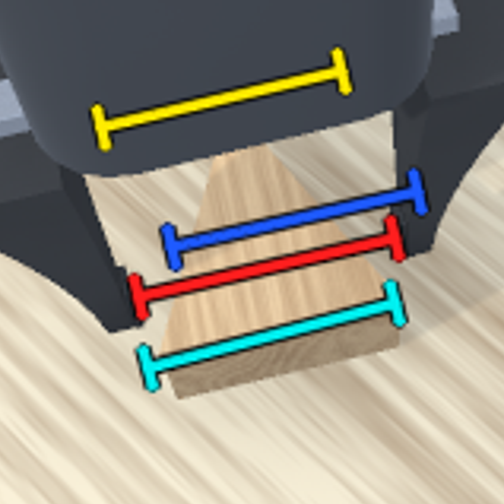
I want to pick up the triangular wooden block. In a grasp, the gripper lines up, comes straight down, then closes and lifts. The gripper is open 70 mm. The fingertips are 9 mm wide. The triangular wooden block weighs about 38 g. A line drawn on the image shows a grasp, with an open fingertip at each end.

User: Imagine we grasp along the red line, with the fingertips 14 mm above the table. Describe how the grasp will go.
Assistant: It's held firmly, and lifts cleanly.
